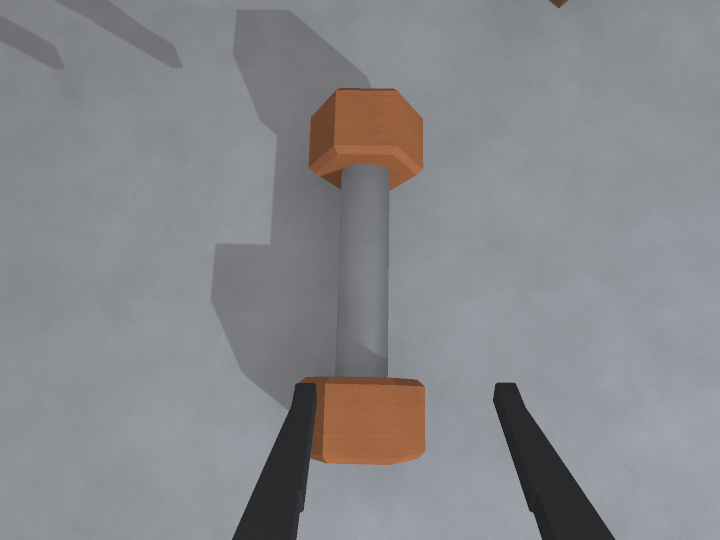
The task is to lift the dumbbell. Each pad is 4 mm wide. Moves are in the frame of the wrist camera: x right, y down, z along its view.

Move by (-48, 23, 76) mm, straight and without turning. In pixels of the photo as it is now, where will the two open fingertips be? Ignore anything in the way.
(221, 402) and (336, 402)

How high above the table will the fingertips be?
35 mm

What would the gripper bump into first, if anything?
The dumbbell
